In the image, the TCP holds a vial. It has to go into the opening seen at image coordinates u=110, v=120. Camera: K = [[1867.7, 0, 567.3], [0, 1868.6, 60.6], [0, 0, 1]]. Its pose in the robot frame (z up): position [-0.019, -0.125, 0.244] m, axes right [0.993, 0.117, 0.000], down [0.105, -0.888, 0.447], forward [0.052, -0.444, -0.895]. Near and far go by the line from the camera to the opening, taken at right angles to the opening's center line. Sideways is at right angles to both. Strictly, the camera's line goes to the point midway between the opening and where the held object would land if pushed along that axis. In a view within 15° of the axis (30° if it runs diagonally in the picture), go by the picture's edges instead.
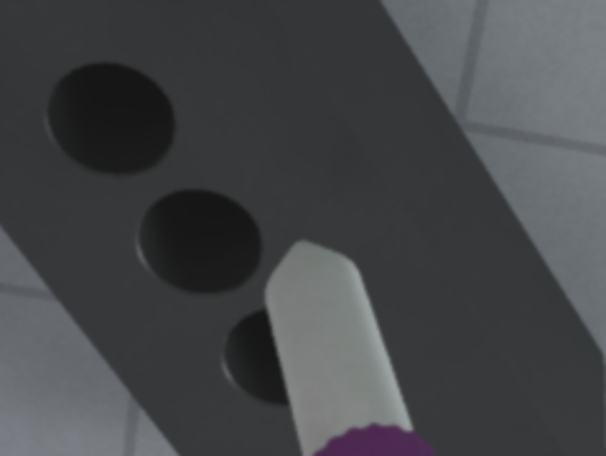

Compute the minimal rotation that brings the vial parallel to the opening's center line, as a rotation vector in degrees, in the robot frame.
[5, -15, 0]
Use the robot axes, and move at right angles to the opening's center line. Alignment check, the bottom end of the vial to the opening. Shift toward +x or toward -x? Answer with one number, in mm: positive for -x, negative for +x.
21
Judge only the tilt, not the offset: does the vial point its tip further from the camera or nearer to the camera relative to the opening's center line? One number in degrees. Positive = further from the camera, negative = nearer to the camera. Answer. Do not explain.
9
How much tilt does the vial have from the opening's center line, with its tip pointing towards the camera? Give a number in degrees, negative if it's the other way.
-9
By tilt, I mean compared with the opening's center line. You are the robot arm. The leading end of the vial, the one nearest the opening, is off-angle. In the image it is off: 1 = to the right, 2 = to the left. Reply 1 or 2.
2
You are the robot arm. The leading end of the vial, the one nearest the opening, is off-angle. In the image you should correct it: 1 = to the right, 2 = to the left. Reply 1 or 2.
1
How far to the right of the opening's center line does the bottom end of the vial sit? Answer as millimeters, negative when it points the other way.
23
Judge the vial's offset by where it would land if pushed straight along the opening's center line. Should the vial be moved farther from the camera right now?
No
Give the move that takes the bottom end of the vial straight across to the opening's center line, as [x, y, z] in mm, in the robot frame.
[-21.1, 8.3, 0.0]
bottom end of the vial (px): [302, 251]
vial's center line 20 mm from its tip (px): [332, 353]
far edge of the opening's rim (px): [94, 171]
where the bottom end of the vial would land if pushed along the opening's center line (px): [312, 210]
